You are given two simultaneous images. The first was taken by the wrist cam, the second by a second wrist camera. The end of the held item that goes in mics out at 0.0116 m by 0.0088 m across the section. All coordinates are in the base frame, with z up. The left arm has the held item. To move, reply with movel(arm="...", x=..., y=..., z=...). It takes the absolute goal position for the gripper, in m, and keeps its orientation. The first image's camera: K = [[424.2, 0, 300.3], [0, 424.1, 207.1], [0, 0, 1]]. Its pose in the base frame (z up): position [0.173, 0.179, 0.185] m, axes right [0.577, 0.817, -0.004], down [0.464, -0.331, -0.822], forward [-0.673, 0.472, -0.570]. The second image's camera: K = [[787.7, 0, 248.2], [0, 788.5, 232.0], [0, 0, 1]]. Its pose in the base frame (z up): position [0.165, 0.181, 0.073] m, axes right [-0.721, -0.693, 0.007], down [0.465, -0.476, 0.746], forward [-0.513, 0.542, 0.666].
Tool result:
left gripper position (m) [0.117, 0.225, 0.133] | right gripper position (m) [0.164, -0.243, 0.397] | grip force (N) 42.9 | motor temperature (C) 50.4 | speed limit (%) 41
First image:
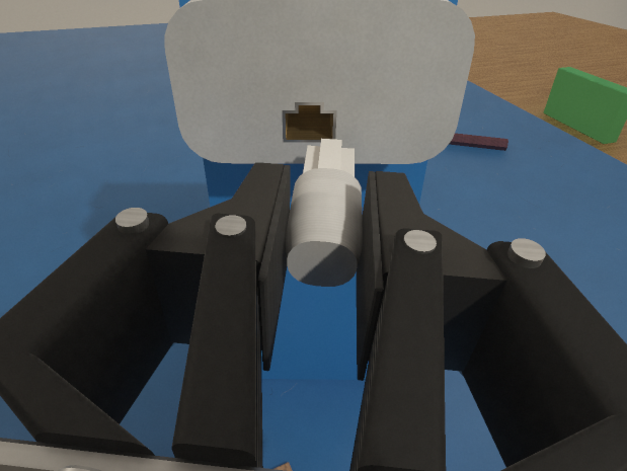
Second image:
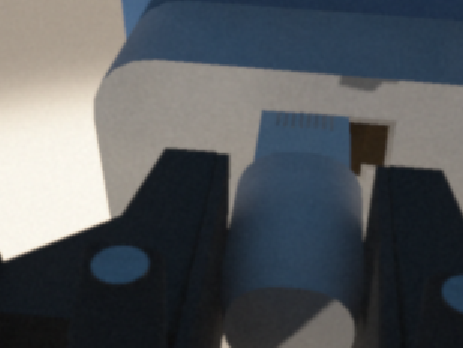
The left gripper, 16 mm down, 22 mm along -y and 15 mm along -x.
movel(arm="left", x=0.102, y=0.203, z=0.117)
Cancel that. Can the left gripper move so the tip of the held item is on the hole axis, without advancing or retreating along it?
movel(arm="left", x=0.114, y=0.221, z=0.138)
